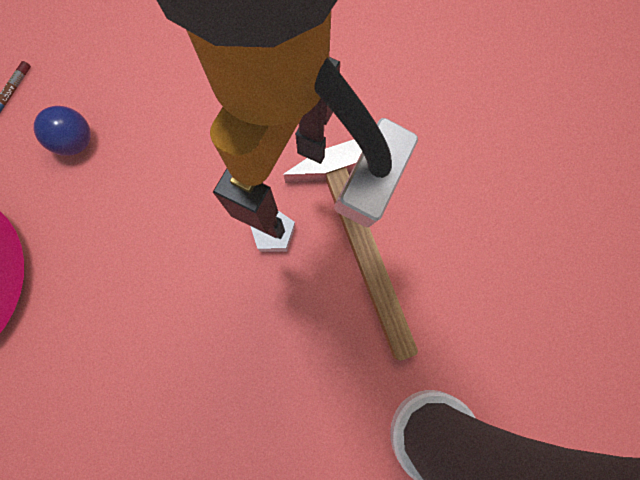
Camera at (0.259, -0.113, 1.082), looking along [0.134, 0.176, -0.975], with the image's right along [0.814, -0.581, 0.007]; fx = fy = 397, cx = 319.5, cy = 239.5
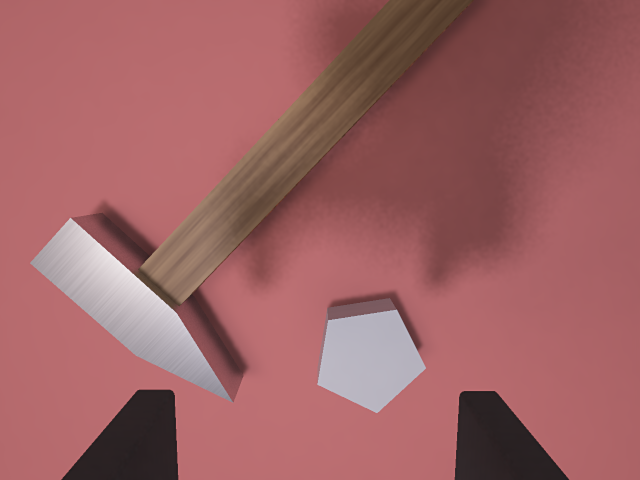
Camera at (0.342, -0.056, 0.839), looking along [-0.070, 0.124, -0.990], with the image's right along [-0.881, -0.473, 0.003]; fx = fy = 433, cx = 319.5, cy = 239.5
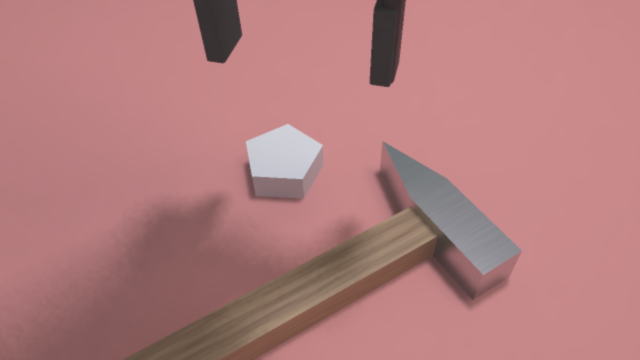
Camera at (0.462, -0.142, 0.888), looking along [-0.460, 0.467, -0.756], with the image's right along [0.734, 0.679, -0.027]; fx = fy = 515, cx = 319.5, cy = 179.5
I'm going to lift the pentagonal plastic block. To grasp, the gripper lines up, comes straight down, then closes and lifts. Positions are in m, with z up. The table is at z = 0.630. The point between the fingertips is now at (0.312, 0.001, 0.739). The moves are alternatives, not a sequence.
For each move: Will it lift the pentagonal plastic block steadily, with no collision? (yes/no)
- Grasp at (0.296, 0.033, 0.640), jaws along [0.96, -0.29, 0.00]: no
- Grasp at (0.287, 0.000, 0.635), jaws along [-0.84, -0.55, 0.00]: yes
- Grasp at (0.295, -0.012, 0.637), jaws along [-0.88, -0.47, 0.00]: yes
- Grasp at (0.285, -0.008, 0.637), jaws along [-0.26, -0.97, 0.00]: no
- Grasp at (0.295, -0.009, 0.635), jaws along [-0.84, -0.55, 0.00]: yes
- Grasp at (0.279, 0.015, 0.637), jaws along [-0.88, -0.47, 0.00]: yes
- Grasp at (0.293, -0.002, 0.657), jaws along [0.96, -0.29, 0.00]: no
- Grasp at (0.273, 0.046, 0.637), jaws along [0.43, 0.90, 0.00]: no
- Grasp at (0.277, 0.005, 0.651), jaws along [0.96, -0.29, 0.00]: no
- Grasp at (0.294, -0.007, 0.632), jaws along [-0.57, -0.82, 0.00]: yes
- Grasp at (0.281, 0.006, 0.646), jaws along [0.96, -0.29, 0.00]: yes
